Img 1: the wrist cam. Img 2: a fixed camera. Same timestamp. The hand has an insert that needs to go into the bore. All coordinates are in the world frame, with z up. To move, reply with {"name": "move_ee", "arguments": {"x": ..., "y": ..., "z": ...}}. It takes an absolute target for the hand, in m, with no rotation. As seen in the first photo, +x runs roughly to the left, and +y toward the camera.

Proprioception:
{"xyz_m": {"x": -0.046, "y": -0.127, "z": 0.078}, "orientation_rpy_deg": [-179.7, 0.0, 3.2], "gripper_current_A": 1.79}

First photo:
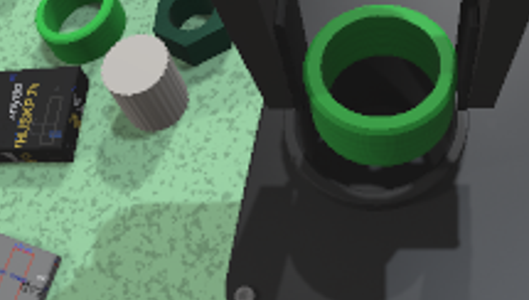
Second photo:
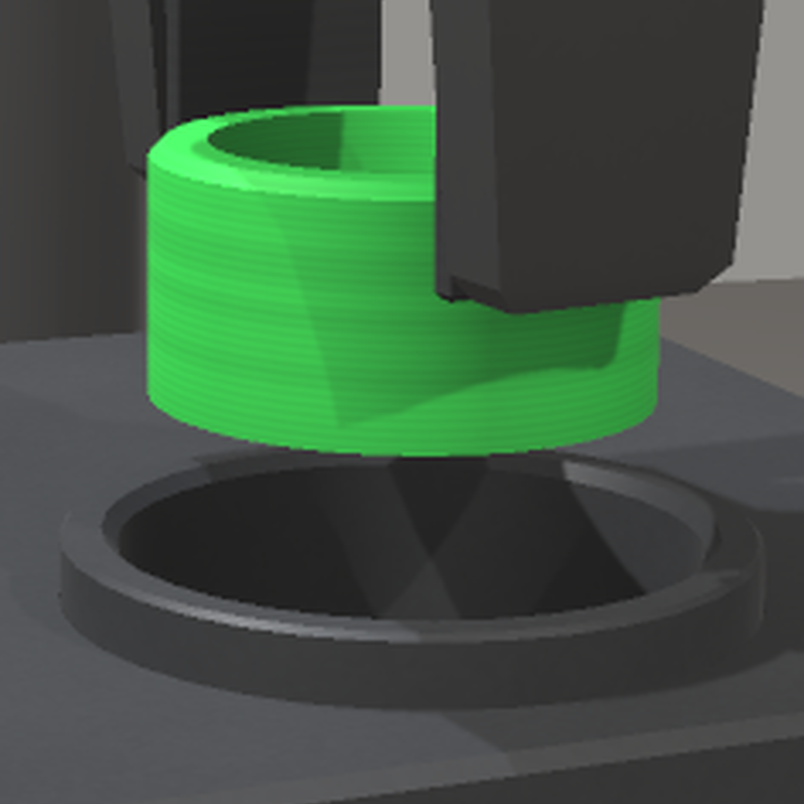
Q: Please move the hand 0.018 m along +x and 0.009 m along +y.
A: {"name": "move_ee", "arguments": {"x": -0.028, "y": -0.118, "z": 0.078}}
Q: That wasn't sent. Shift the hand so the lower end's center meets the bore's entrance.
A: {"name": "move_ee", "arguments": {"x": -0.044, "y": -0.127, "z": 0.070}}
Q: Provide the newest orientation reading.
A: [-179.7, 0.0, 3.2]
